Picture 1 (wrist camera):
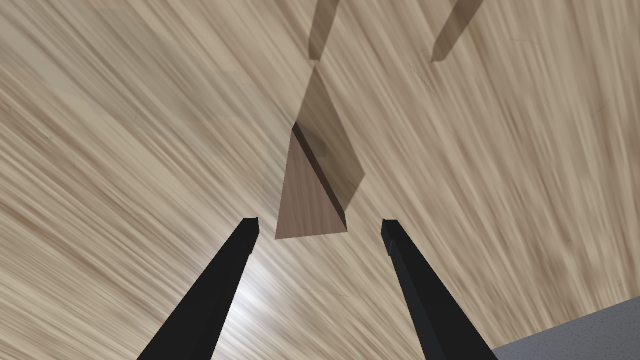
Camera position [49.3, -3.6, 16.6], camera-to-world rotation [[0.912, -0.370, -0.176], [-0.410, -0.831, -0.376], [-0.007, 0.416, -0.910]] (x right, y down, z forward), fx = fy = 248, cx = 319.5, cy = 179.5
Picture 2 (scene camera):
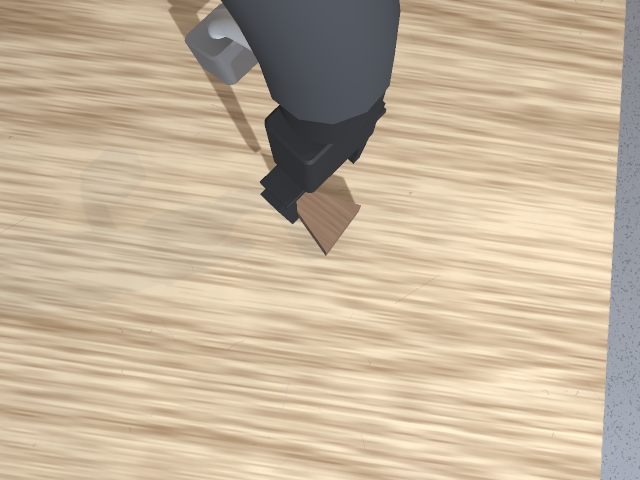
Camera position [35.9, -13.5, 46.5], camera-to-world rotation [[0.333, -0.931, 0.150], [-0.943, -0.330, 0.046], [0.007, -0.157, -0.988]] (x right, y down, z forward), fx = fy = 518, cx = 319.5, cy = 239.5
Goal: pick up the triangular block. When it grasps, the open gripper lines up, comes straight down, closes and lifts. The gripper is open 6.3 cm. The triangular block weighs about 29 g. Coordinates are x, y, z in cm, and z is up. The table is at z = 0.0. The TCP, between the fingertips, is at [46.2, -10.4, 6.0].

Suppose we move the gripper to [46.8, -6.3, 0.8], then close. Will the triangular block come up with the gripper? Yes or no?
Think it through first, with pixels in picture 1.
Open fingertips: [252, 125] and [351, 127]
Their height above the table: 0.8 cm
Way in: clear.
The fingers overlap it by 1.7 cm from their tips.
Width at the pads: 0.3 cm
Once gripped, the pads press on it about 20° from head-on.
Weight: about 29 g
Center of mass: [306, 195], 4.7 cm horizontally from the middle of where it's gripped
The pads can hold that.
Answer: Yes

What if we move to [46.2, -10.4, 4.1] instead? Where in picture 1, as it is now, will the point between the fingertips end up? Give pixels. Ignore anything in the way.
[320, 205]

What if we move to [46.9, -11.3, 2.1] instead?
[335, 197]

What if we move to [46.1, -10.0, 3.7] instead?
[315, 199]

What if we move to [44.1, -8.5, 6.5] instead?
[264, 216]
